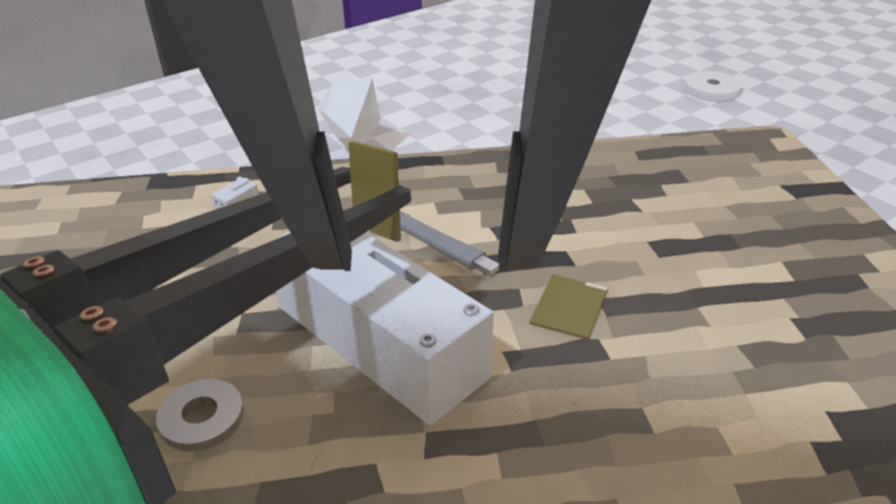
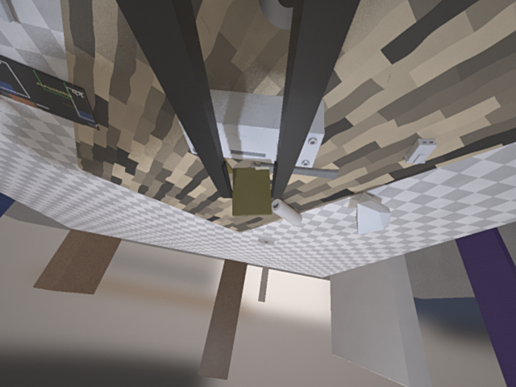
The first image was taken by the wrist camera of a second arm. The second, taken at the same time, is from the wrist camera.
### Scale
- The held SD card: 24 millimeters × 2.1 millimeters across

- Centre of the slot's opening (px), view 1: (393, 266)
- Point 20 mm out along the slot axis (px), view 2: (242, 176)
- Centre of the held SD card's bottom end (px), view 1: (376, 233)
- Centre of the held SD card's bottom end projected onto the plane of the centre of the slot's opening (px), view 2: (254, 152)
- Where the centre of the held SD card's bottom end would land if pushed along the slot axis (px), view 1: (379, 263)
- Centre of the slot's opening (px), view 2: (247, 153)
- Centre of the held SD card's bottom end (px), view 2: (250, 167)

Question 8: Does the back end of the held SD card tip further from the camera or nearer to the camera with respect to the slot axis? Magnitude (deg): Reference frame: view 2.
Further, 9°

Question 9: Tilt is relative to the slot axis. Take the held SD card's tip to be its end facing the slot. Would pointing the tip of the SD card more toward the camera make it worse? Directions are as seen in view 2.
Yes
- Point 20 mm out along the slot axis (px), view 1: (390, 222)
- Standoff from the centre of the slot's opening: 14.0 mm
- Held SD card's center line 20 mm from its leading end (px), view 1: (374, 180)

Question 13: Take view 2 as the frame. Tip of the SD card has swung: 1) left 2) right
1
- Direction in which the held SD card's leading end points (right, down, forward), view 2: [-0.04, -0.94, 0.34]
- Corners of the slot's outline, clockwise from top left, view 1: (367, 254), (374, 249), (420, 279), (413, 284)
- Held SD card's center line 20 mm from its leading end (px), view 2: (251, 196)

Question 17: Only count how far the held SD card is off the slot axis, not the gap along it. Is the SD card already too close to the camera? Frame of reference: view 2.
Yes

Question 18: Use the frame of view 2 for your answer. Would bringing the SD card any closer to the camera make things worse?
Yes

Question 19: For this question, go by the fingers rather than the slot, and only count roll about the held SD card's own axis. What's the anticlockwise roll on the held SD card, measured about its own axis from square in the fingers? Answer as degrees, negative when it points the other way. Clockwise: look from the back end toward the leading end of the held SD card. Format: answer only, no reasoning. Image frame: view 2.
+1
